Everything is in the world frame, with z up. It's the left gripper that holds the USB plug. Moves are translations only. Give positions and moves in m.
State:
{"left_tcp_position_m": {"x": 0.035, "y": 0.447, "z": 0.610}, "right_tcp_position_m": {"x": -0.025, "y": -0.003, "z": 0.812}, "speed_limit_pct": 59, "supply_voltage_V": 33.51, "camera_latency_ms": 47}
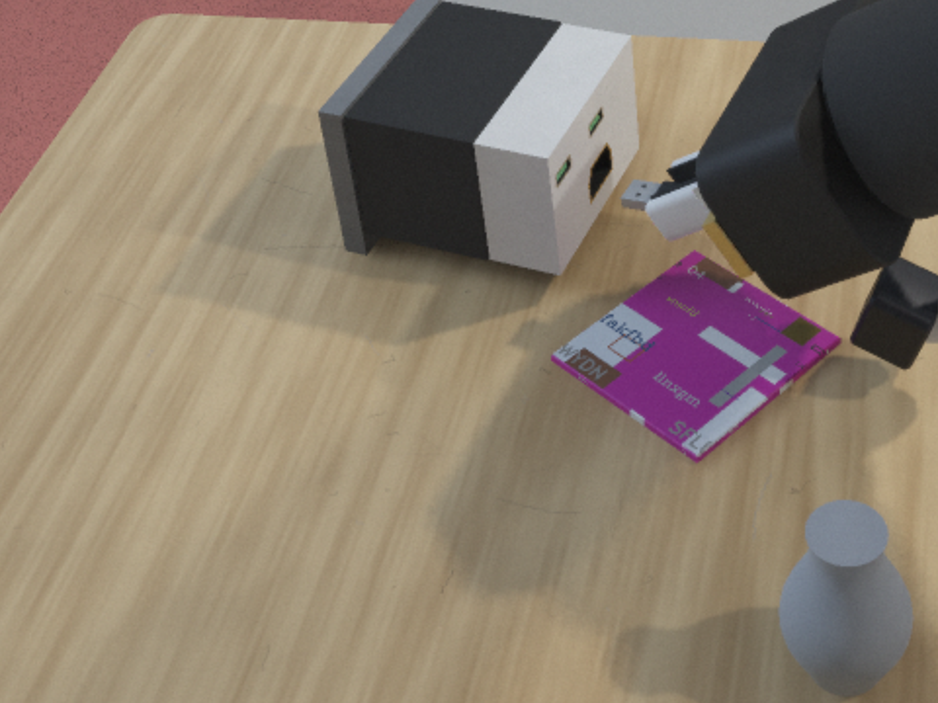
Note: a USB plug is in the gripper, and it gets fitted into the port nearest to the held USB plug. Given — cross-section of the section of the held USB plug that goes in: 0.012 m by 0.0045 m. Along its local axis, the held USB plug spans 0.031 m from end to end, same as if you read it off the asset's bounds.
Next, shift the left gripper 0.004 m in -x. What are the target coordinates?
{"x": 0.031, "y": 0.447, "z": 0.610}
